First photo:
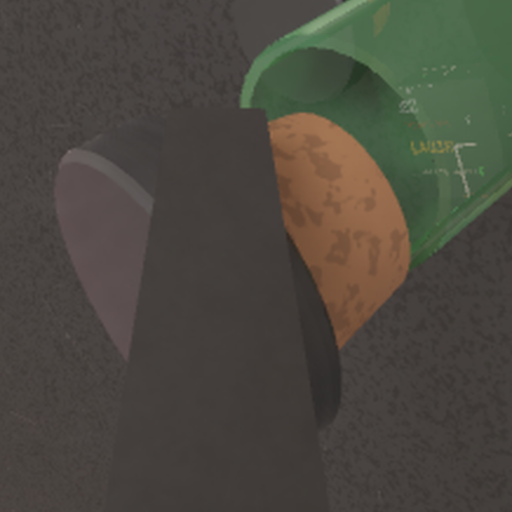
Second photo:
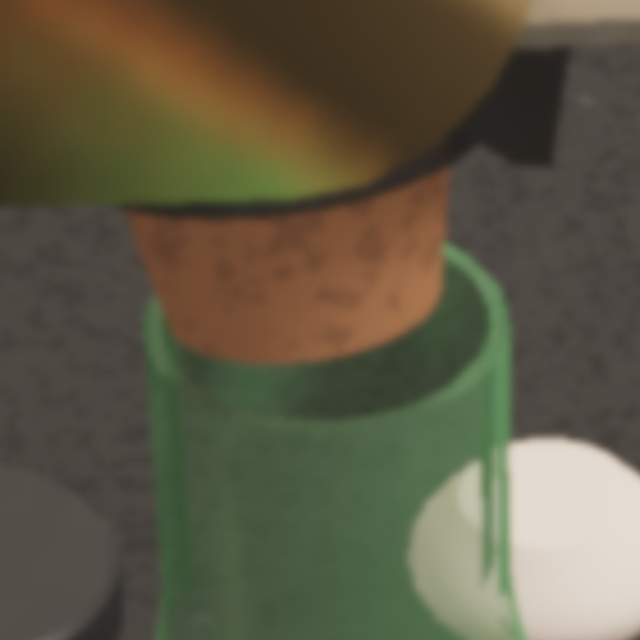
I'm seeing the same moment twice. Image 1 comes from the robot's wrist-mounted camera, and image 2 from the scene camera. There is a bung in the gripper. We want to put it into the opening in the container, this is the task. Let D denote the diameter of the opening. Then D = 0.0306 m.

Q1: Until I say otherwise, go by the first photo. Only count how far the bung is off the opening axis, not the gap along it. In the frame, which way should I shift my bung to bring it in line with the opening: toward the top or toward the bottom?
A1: top
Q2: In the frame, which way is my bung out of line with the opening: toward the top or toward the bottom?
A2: bottom
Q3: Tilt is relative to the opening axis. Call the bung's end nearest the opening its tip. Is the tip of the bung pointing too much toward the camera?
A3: Yes
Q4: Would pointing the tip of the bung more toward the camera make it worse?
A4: Yes
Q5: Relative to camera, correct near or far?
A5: Far
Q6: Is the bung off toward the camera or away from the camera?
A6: toward the camera
